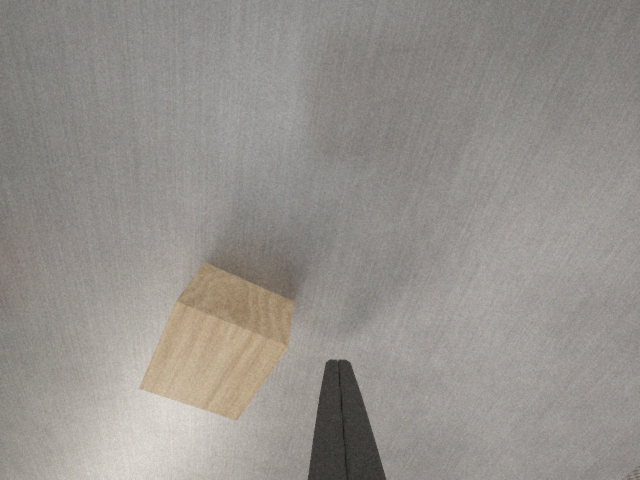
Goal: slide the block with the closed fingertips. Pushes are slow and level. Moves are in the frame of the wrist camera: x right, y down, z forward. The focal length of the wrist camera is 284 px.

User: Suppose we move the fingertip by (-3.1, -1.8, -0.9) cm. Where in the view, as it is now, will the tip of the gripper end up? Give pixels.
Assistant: (257, 325)

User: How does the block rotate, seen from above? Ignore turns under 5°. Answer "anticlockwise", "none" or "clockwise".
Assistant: anticlockwise
